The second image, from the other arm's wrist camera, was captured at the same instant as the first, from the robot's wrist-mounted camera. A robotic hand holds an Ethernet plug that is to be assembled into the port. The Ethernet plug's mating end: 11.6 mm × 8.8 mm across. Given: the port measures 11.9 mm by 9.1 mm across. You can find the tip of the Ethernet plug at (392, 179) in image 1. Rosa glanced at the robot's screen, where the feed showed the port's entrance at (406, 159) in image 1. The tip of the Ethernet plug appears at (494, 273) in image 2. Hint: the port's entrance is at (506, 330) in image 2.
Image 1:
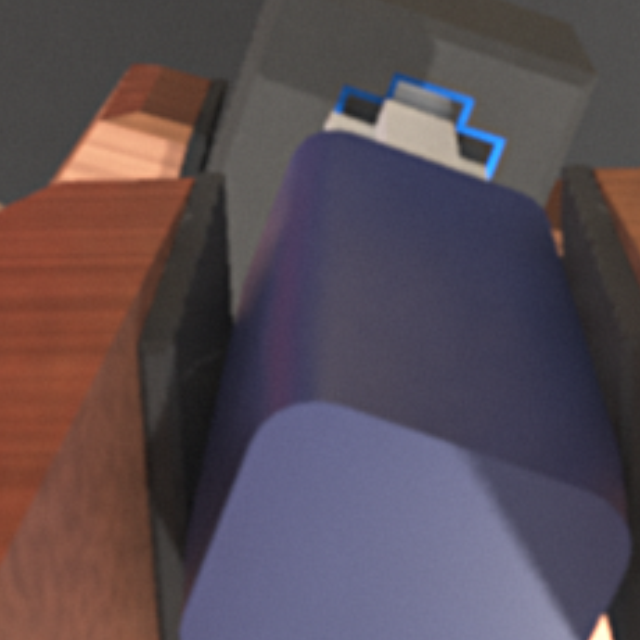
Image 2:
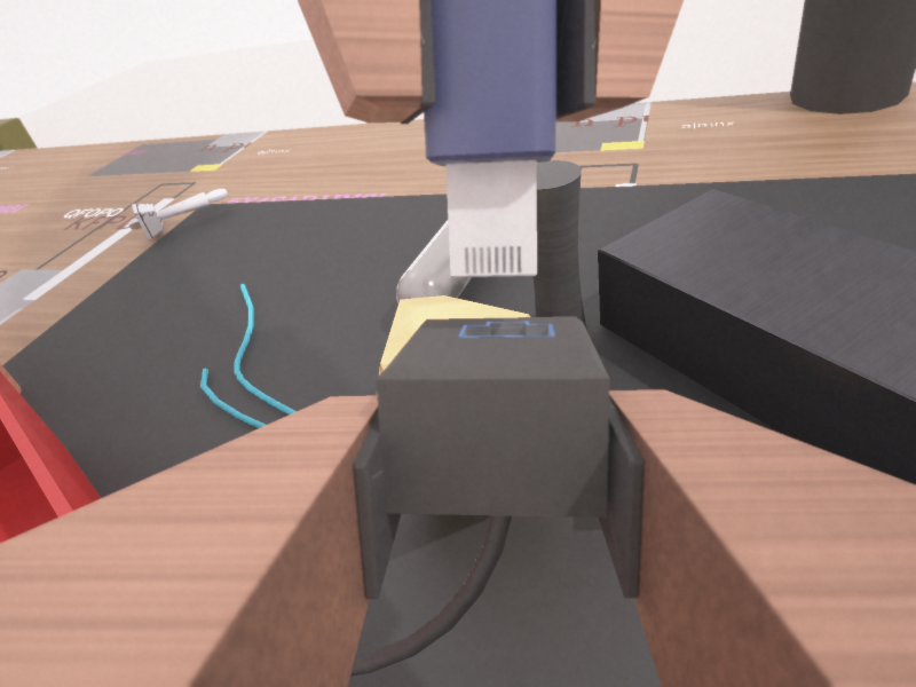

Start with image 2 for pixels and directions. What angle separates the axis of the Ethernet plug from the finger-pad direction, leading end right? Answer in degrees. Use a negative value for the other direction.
0
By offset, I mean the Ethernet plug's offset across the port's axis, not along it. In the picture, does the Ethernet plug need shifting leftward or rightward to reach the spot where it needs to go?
It needs shifting rightward.
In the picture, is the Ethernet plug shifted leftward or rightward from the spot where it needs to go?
It's shifted leftward.
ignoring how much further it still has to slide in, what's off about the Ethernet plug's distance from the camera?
it's too far
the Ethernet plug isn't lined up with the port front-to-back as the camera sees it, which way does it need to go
forward, toward the camera
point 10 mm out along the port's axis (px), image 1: (409, 206)
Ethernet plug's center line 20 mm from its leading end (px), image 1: (395, 298)
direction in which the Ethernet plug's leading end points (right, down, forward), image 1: [0.03, -0.26, 0.97]
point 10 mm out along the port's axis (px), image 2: (505, 259)
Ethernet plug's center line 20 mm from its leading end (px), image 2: (491, 122)
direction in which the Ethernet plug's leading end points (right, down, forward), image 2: [0.04, 0.97, 0.23]
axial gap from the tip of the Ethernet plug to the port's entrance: 8 mm
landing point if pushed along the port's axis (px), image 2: (496, 329)
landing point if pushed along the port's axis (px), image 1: (391, 143)
